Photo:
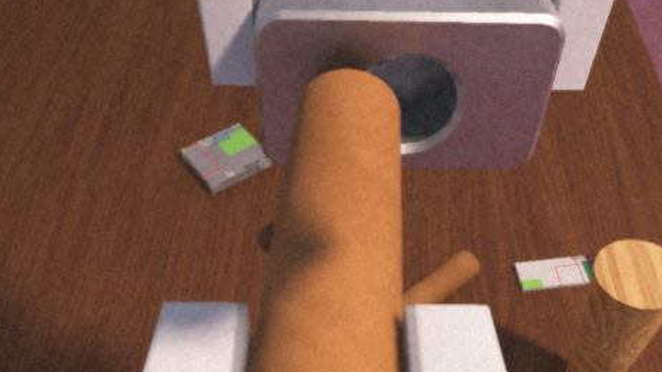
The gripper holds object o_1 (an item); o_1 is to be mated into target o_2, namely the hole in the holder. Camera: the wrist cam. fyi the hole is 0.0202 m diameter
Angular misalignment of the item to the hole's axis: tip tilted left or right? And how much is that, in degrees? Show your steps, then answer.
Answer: Tip at [348, 111]
50 mm back along its center line: [331, 306]
If it were straight, that would be at [353, 308]
The difference has a component of 21.0 px left
At about 7.08 px/mm, that's 21.0 / 7.08 = 3.0 mm
Its tail end leans asin(3.0 / 50) = 3° that way, so its tip points right
=> 3° right
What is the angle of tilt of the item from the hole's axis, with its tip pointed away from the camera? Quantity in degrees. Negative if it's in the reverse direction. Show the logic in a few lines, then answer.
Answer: If it were straight, the item would be seen about 33° from end-on
It's seen about 32° from end-on
Its tail end leans 33 - 32 = 1° toward the camera, so its tip points away from the camera
=> 1
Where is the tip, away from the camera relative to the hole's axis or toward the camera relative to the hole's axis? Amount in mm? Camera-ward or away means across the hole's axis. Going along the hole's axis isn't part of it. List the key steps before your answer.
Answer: Tip at [348, 111], hole at [407, 106]
Gap along the axis ≈ 6.8 mm
Pushed straight in, it lands at [347, 92]
Its miss has a component of 20.0 px toward the camera
Scale that way ≈ 4.41 px/mm
Offset = 20.0 / 4.41 = 4.5 mm
=> 4.5 mm toward
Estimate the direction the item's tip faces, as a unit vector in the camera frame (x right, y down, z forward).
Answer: [0.06, -0.73, 0.68]
